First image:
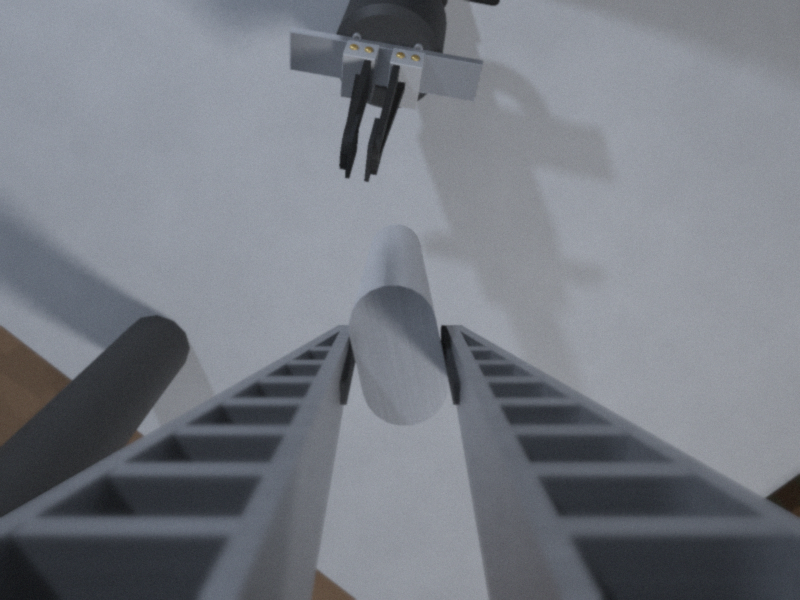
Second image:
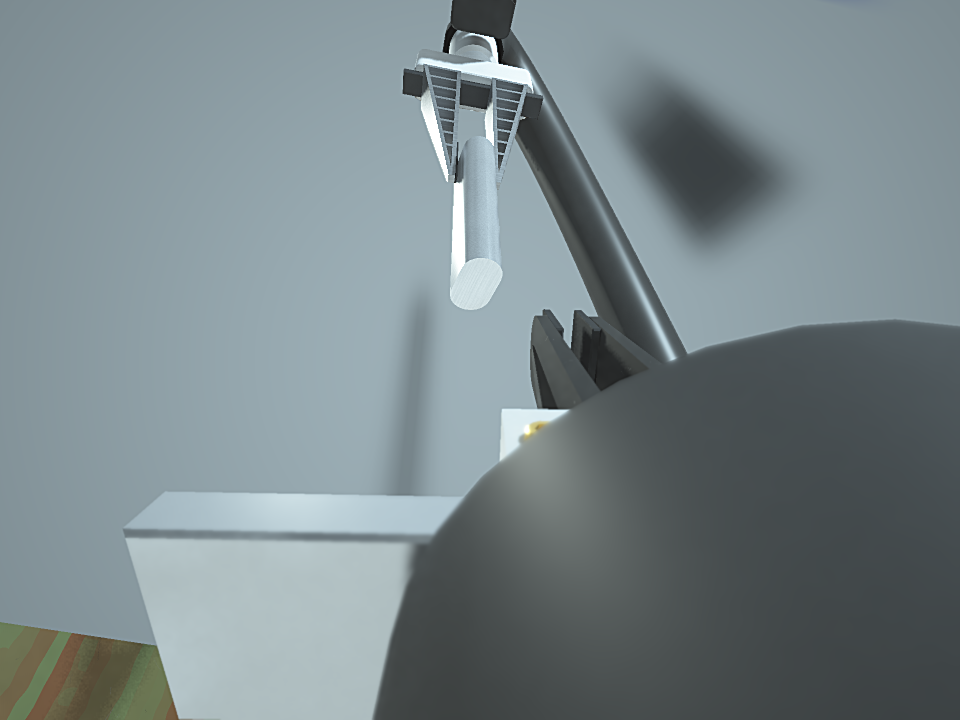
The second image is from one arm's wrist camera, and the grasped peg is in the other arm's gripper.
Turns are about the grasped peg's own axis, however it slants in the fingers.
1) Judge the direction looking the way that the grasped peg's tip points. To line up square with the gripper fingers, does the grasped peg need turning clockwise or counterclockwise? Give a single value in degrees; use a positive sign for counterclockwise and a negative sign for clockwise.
-11.4

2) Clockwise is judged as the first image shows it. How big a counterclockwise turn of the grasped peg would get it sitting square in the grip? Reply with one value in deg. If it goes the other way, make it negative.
-11.4

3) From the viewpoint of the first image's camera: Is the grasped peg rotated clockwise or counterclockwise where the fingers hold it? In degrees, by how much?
Counterclockwise, 11.4°

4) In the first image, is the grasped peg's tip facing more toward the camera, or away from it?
Away
